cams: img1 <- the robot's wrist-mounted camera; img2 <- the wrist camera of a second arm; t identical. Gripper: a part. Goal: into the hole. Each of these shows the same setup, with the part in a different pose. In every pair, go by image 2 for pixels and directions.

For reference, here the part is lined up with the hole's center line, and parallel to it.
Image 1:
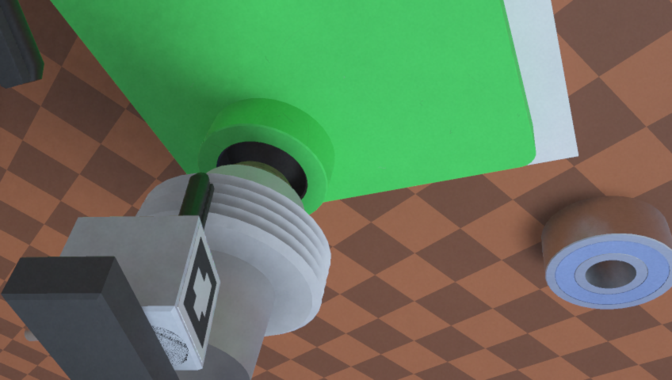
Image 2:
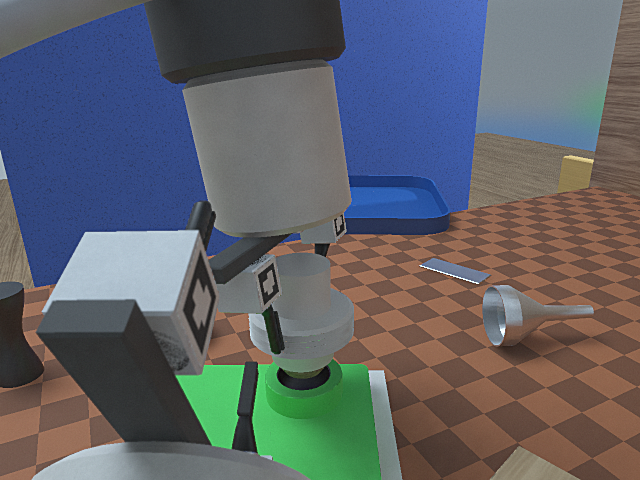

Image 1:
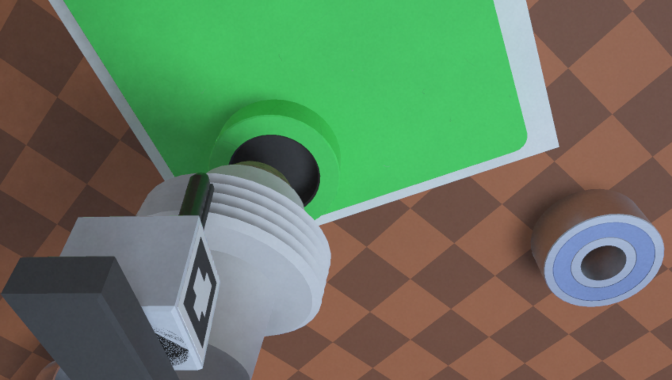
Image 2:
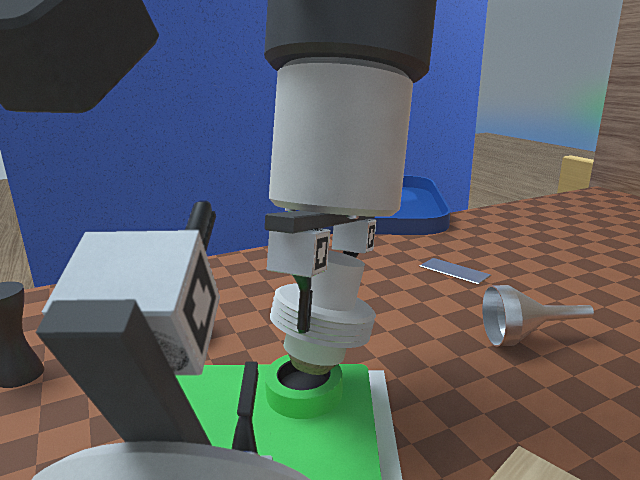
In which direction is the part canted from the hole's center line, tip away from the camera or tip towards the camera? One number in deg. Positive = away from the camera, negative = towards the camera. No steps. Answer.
-10
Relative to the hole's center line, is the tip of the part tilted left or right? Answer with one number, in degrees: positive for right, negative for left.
-14
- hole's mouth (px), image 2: (303, 373)
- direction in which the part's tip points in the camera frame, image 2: [-0.23, 0.96, 0.18]

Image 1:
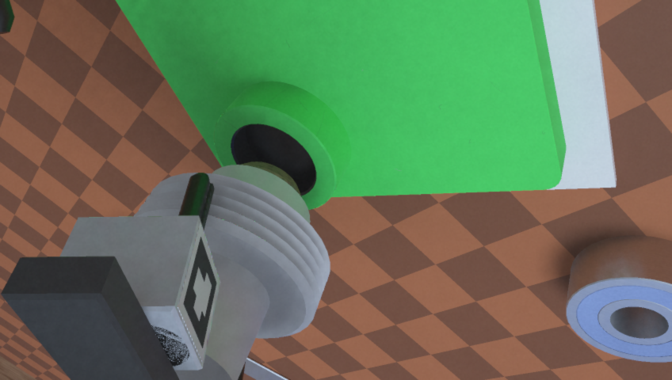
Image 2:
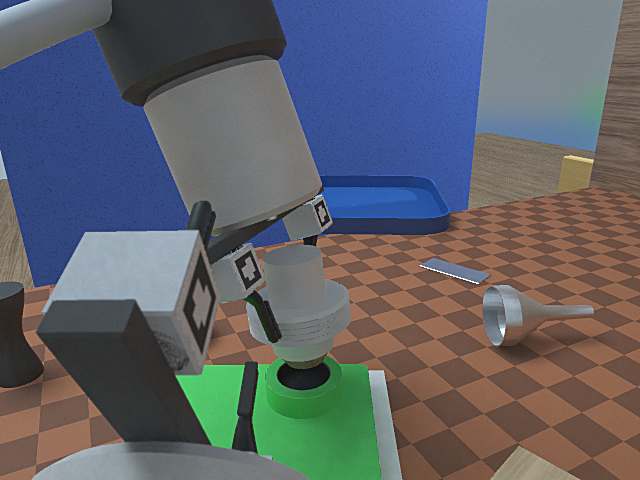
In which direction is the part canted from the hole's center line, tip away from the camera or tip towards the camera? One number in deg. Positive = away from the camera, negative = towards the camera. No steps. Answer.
-3
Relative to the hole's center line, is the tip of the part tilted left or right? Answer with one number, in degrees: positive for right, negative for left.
5
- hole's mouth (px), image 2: (303, 373)
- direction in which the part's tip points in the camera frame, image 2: [0.10, 0.94, 0.31]

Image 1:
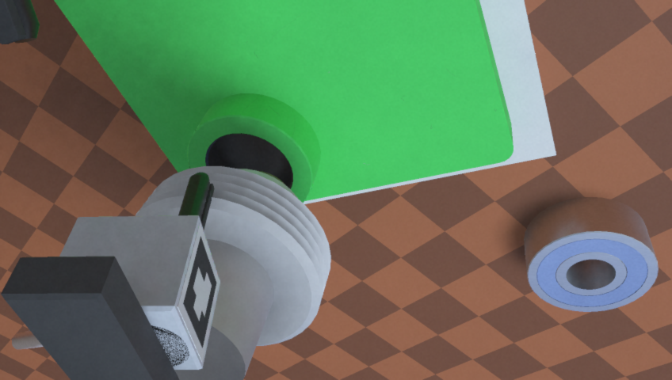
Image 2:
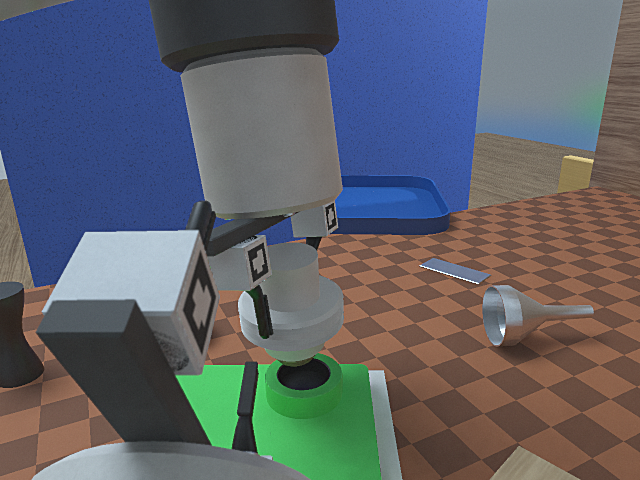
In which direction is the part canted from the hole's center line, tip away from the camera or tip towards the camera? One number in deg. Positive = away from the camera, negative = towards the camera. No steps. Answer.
5
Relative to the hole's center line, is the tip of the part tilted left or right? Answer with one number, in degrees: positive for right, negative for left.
2
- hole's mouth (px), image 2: (303, 373)
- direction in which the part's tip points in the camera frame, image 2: [0.03, 0.90, 0.44]

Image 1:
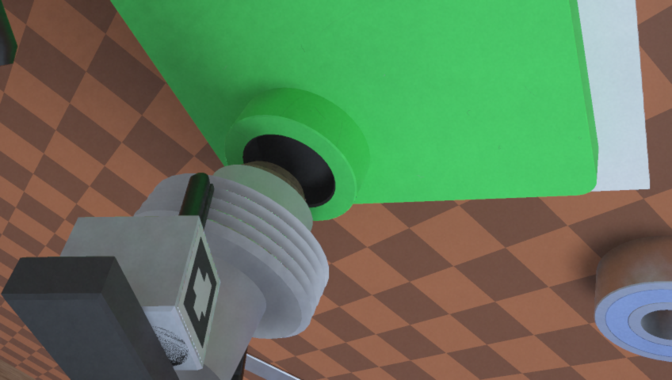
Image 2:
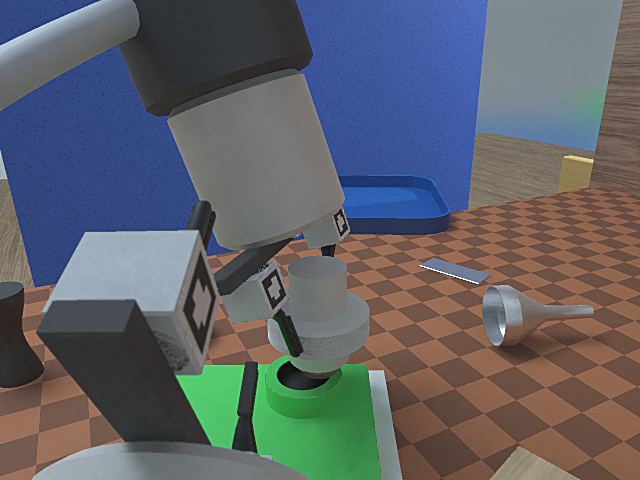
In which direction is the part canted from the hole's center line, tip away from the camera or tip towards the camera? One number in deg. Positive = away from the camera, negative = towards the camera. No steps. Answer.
0
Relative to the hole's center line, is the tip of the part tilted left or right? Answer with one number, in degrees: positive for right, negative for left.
0
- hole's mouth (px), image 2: (303, 373)
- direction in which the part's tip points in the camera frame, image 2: [0.01, 0.93, 0.36]

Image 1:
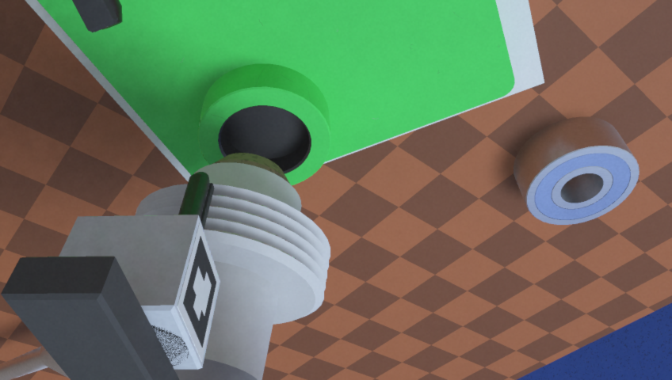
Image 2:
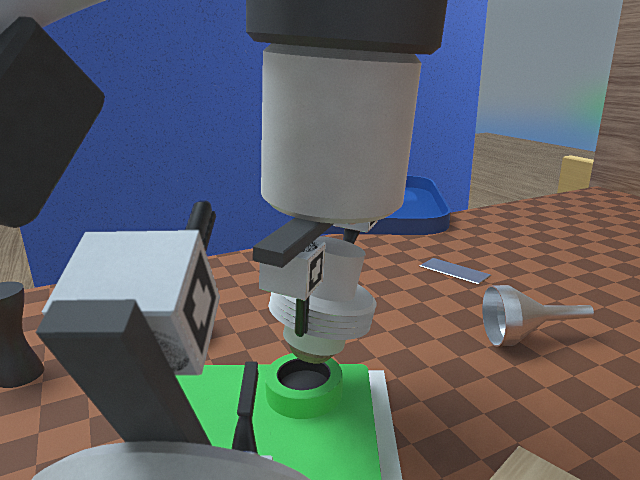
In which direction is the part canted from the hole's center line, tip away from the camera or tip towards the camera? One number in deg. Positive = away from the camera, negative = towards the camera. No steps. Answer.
-4
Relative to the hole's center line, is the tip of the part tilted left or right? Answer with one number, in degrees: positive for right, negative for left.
-14
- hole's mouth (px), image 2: (303, 373)
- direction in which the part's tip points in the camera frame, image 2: [-0.23, 0.94, 0.26]
